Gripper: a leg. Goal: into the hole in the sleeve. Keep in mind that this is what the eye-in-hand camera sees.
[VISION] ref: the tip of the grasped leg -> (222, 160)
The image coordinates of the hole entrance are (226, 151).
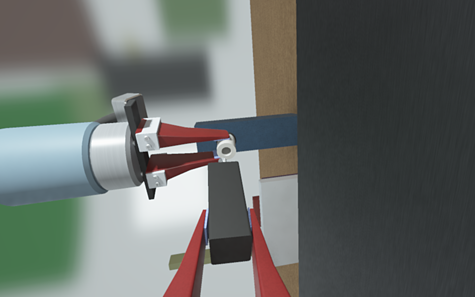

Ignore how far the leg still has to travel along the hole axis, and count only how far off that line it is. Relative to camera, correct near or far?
Near
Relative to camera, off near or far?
Far
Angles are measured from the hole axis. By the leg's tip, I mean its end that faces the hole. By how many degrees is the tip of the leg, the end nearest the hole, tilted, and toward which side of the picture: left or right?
3° to the left
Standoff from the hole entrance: 11 mm
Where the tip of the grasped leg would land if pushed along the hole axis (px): (222, 154)
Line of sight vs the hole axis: 29°
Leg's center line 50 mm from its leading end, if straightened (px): (222, 195)
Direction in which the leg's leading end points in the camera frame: [-0.12, -0.50, 0.86]
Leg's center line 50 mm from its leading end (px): (225, 197)
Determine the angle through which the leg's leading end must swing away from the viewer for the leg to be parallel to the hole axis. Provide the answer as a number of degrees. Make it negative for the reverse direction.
2
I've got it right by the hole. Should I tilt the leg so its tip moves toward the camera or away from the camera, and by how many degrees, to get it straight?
Tip away from the camera, 2°
